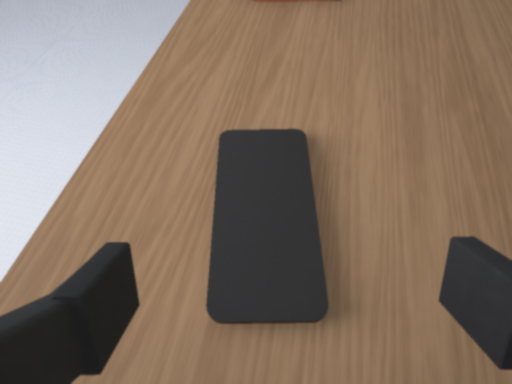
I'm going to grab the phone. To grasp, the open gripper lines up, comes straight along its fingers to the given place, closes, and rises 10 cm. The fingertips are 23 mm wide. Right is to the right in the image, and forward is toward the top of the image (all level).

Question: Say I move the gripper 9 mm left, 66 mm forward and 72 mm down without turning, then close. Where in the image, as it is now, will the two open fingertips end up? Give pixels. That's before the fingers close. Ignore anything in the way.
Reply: [182, 210] and [341, 207]

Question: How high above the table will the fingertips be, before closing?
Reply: 13 mm

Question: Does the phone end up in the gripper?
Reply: Yes

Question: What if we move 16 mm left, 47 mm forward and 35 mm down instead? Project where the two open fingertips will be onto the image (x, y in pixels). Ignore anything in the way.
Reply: [147, 206] and [348, 203]
